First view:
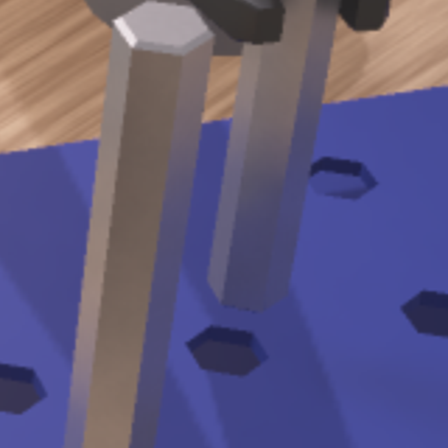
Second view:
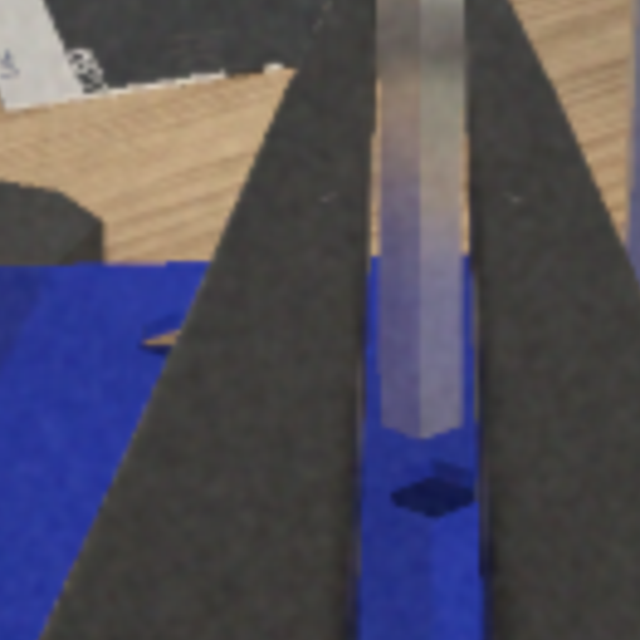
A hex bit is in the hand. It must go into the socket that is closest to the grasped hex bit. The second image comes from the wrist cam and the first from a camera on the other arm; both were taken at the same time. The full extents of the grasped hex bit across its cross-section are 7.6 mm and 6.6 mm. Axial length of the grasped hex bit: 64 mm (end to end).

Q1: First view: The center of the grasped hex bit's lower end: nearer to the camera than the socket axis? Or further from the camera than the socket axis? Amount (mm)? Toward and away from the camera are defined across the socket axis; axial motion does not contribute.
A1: 1 mm further
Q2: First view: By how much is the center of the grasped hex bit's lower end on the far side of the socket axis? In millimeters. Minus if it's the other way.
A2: 1
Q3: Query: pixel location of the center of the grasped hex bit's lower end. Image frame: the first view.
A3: (246,291)
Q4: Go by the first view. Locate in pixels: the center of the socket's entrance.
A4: (227,350)
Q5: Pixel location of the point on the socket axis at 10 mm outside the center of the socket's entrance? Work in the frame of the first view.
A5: (240,268)
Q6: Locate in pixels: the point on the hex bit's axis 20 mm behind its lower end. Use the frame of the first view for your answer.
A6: (275,116)
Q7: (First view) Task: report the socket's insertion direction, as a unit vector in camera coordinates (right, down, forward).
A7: [0.01, 0.76, 0.65]
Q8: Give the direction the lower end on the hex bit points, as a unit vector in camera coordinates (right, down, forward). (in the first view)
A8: [0.01, 0.76, 0.65]
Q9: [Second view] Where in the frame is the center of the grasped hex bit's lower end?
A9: (420,415)
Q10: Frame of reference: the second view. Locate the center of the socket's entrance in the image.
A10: (433,487)
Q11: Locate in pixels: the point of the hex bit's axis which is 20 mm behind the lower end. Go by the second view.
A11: (420,195)
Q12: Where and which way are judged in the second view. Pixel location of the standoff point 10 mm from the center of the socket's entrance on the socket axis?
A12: (433,381)
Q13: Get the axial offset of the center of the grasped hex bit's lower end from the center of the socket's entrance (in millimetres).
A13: 7
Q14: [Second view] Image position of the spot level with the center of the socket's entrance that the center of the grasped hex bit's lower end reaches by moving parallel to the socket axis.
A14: (421,488)
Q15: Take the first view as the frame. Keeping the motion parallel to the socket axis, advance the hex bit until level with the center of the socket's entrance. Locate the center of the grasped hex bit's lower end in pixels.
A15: (237,348)
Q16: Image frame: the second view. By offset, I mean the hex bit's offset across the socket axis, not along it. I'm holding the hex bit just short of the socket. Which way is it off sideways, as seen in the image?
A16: Left.
